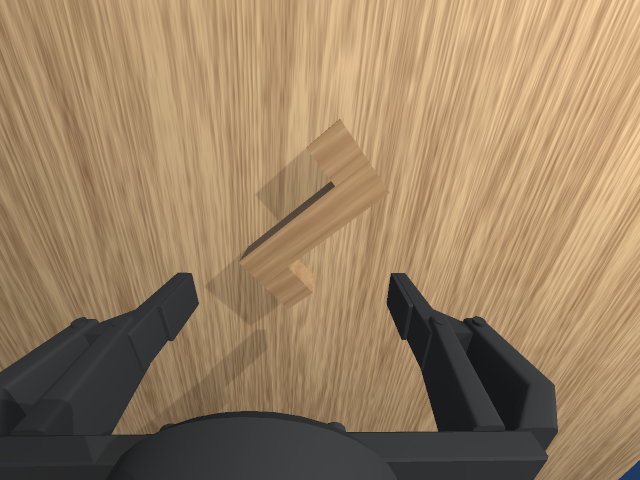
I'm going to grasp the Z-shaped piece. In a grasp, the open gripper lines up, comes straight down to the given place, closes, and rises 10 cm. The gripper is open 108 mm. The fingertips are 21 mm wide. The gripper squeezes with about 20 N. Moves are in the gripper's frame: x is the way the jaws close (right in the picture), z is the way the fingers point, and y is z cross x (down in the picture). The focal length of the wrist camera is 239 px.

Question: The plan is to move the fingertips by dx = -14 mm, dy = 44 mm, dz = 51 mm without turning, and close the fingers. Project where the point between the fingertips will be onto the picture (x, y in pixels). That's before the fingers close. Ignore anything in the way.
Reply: (283, 296)

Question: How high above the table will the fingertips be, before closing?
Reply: 12 mm

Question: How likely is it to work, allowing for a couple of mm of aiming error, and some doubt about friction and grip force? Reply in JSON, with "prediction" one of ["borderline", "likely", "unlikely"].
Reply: {"prediction": "unlikely"}

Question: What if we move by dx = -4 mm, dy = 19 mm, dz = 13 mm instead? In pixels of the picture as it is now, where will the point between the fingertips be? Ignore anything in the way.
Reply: (289, 301)

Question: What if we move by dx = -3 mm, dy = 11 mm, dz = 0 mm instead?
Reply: (288, 305)

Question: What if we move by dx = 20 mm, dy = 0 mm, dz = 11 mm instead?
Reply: (327, 277)

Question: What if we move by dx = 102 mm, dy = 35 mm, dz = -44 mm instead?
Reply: (511, 408)

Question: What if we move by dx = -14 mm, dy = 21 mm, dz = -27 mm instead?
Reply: (260, 356)

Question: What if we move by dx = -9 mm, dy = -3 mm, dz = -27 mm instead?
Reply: (266, 317)

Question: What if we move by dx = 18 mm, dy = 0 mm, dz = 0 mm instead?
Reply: (324, 288)
